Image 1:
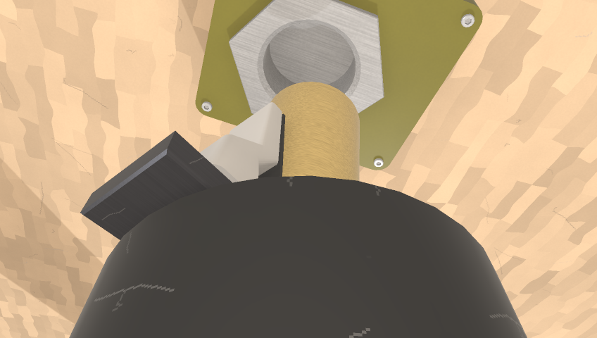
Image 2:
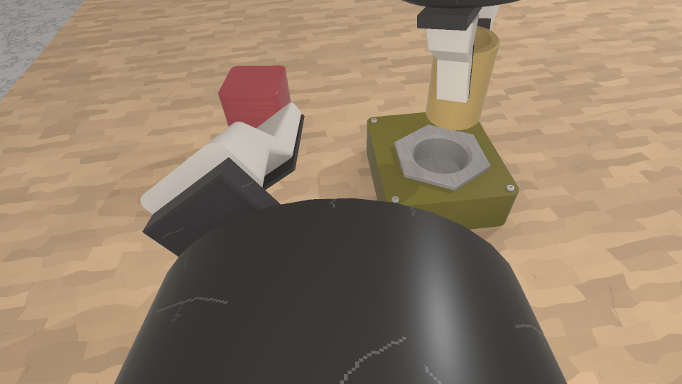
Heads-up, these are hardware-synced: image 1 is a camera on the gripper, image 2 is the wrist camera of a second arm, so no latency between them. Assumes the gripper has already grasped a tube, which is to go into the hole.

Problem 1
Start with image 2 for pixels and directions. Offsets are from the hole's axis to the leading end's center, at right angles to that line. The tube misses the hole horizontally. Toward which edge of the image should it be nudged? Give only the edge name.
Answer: left

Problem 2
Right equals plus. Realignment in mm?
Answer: -2.5 mm

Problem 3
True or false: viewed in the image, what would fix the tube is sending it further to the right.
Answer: False

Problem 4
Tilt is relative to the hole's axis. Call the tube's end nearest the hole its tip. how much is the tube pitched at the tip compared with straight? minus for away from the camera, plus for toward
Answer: -3°

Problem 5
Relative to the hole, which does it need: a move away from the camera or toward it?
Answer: toward

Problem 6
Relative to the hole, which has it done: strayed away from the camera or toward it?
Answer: away
